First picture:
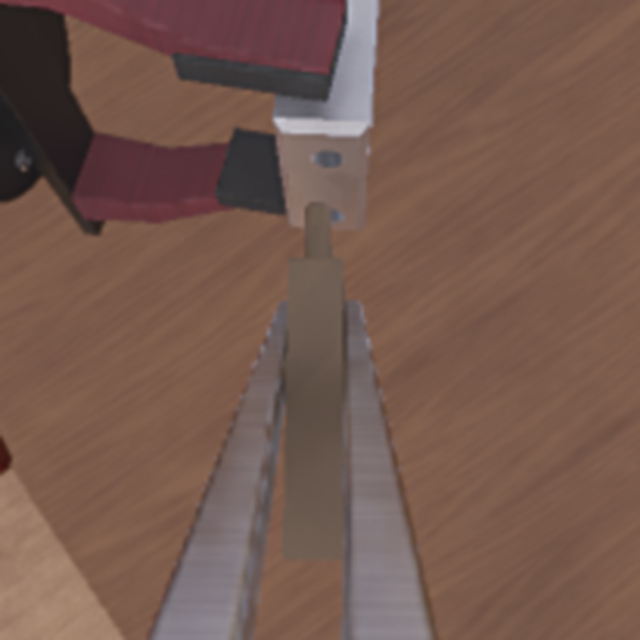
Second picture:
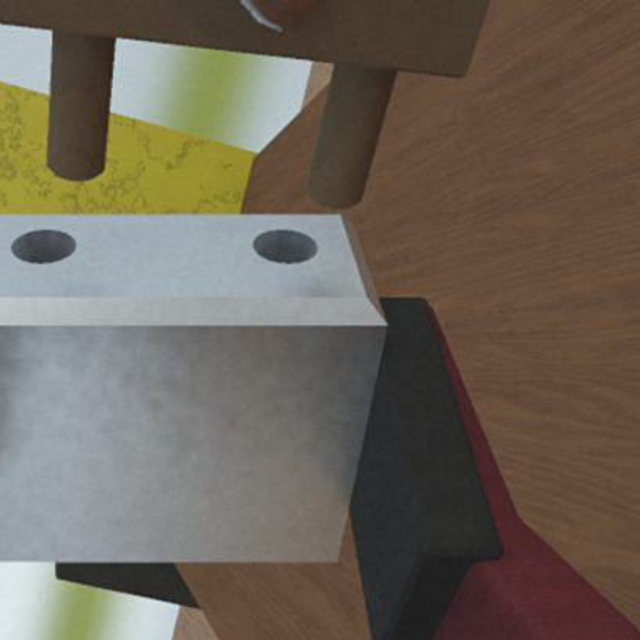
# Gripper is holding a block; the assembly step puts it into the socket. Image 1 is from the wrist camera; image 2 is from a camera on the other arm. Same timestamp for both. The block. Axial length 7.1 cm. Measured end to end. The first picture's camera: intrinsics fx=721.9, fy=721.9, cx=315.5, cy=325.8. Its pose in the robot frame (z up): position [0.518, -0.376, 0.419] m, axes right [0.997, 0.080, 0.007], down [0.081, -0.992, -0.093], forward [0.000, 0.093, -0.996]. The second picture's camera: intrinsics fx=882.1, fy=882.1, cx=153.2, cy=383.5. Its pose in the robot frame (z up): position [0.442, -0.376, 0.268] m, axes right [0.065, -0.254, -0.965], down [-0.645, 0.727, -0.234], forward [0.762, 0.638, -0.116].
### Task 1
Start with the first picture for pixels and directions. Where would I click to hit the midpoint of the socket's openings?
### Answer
(329, 189)
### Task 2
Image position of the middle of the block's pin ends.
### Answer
(320, 227)
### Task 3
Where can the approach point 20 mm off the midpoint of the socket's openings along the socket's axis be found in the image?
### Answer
(323, 270)
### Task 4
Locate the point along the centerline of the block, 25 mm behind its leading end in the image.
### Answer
(319, 334)
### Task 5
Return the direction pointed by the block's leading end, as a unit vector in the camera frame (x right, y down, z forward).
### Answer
[0.01, -0.97, 0.24]
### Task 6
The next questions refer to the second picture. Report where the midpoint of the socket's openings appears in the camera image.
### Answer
(164, 246)
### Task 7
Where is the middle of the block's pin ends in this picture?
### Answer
(205, 185)
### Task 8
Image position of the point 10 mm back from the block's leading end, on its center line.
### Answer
(222, 78)
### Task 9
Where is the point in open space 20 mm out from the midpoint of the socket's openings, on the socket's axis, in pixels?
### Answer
(166, 45)
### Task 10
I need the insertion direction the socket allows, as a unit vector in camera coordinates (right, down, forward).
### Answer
[0.00, 0.76, 0.65]
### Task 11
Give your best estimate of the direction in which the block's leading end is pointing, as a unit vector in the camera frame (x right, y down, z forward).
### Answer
[-0.11, 0.80, 0.59]
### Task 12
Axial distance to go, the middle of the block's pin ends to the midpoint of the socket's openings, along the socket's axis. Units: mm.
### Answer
7.6 mm
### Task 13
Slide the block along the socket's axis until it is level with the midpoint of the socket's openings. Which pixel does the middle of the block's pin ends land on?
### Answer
(202, 255)
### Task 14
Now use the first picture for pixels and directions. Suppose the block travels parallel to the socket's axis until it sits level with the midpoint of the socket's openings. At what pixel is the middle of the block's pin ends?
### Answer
(322, 197)
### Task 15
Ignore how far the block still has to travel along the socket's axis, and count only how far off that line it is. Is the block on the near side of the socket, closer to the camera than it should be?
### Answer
No
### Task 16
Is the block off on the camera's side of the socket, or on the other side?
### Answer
the other side
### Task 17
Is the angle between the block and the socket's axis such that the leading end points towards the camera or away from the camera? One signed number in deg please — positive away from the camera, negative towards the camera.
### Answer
-6.3
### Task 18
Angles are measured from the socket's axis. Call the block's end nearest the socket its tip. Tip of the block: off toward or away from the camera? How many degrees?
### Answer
Toward, 6.3°
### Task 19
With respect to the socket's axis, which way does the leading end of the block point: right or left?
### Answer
left
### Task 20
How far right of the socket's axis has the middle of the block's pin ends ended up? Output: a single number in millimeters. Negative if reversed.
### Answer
-1.4
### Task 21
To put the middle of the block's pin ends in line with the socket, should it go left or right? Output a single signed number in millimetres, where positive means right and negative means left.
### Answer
1.4
